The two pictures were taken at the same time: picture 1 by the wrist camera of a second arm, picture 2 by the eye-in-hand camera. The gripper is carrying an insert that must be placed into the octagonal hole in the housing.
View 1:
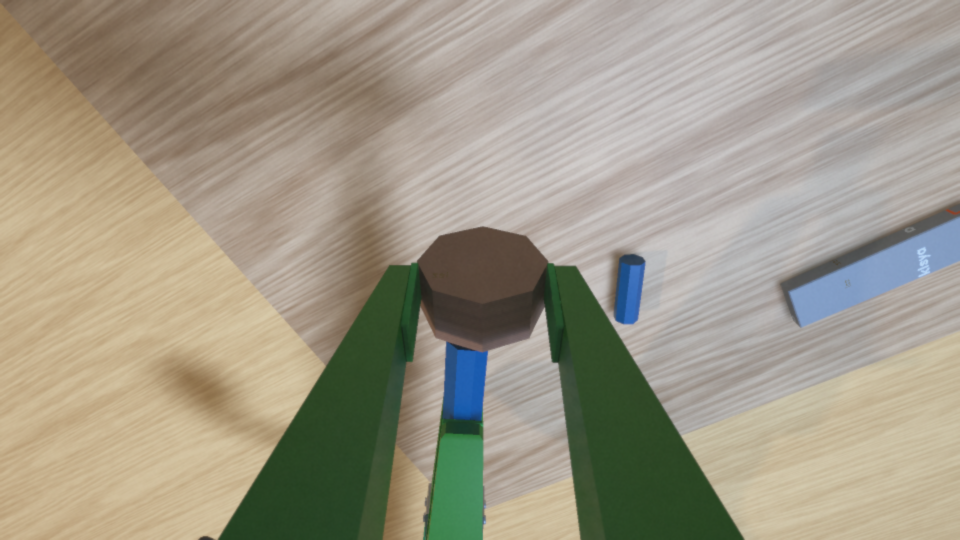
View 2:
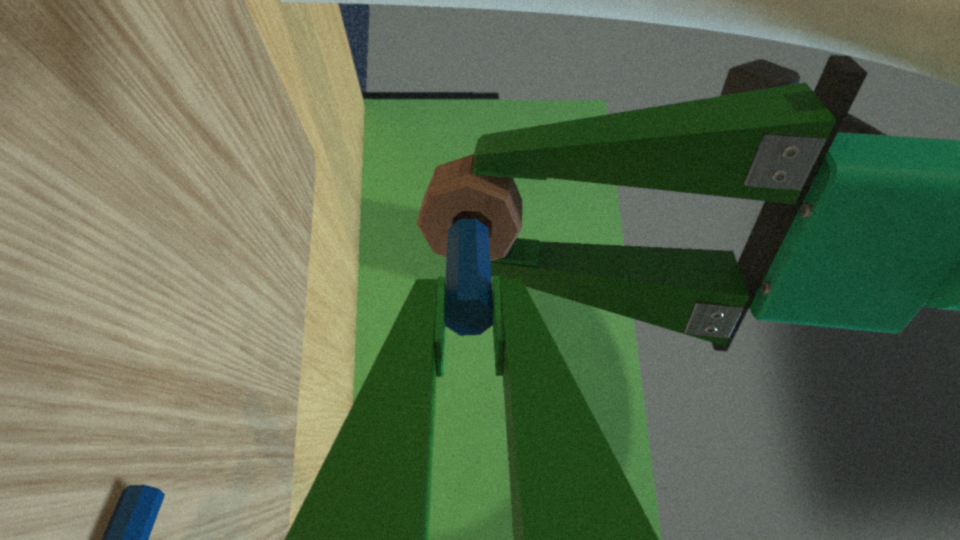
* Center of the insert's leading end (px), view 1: (467, 336)
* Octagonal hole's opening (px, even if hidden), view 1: (482, 312)
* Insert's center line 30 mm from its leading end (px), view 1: (463, 405)
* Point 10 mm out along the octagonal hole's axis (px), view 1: (482, 336)
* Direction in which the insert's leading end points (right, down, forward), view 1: [0.07, -0.86, -0.51]
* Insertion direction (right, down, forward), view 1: [0.00, -0.80, -0.60]
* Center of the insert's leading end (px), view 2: (468, 236)
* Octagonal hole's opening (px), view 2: (471, 228)
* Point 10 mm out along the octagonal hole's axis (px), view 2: (468, 246)
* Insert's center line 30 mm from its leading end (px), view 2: (468, 295)
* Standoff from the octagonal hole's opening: 10 mm
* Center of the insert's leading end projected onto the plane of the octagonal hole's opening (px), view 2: (471, 218)
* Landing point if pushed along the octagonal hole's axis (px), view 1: (467, 312)
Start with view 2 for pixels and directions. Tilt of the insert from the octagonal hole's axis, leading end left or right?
Left
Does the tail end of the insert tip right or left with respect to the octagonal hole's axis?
Right
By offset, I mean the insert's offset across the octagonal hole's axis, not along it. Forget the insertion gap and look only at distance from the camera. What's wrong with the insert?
Too close to the camera.
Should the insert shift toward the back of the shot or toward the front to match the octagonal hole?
Toward the back
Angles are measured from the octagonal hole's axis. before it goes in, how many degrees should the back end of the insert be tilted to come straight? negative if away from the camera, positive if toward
-4.5°
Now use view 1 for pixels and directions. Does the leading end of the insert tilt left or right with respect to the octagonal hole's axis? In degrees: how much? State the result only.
Right, 3.9°
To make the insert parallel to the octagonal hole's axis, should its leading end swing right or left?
Left
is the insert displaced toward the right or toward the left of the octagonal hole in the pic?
toward the left
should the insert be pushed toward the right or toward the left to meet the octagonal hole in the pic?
toward the right
